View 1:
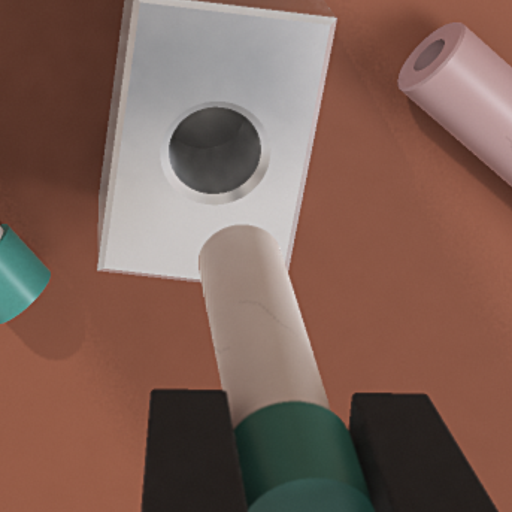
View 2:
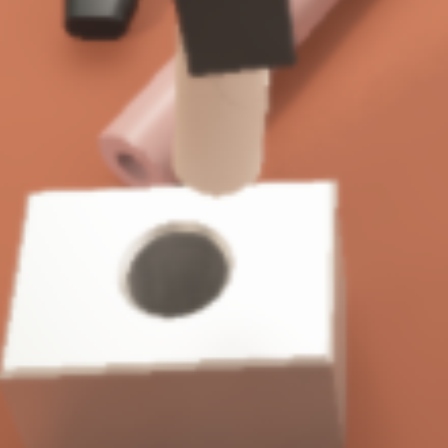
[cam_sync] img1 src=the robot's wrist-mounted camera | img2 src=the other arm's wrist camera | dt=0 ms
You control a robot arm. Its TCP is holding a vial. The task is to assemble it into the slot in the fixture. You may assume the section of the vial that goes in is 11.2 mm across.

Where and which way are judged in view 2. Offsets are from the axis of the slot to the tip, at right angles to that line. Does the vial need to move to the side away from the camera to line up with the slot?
No
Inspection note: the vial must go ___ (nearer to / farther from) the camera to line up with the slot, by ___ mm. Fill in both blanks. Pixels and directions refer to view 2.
Nearer to, 0.9 mm
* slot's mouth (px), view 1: [215, 153]
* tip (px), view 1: [238, 256]
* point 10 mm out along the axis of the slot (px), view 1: [221, 177]
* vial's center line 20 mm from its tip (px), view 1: [261, 346]
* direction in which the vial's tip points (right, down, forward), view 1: [-0.02, -0.47, 0.88]
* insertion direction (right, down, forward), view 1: [0.02, -0.34, 0.94]
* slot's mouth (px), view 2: [176, 268]
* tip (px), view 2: [217, 167]
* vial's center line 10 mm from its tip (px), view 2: [220, 117]
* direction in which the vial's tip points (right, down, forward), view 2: [-0.16, 0.72, 0.67]
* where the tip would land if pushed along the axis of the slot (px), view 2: [232, 249]
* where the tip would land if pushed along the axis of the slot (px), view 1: [225, 203]
